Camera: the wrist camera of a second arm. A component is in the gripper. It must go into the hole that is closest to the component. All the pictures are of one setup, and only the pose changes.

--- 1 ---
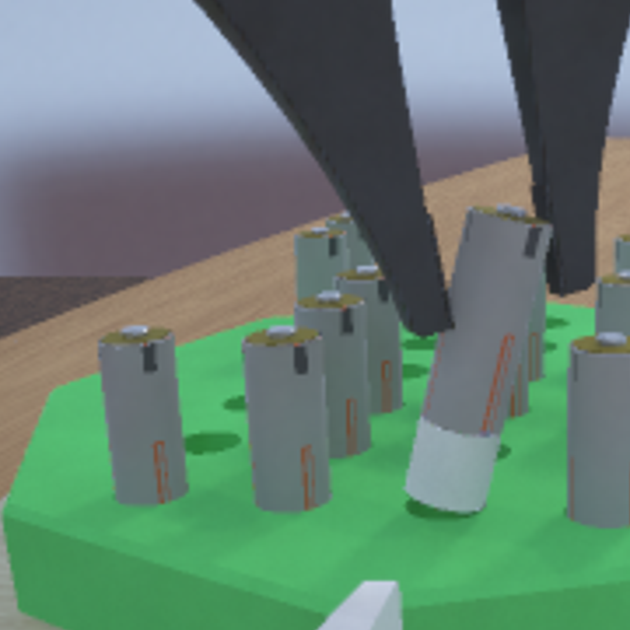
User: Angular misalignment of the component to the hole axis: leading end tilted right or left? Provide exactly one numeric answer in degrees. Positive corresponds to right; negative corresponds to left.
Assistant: -14
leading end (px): [444, 497]
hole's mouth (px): [446, 504]

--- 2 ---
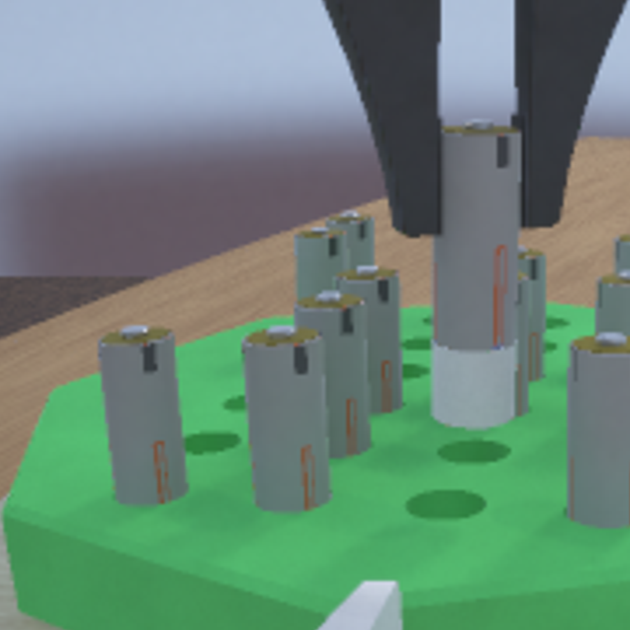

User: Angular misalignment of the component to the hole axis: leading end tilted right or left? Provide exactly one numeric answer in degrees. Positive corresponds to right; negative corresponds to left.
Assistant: -1
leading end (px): [473, 416]
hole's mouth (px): [446, 504]
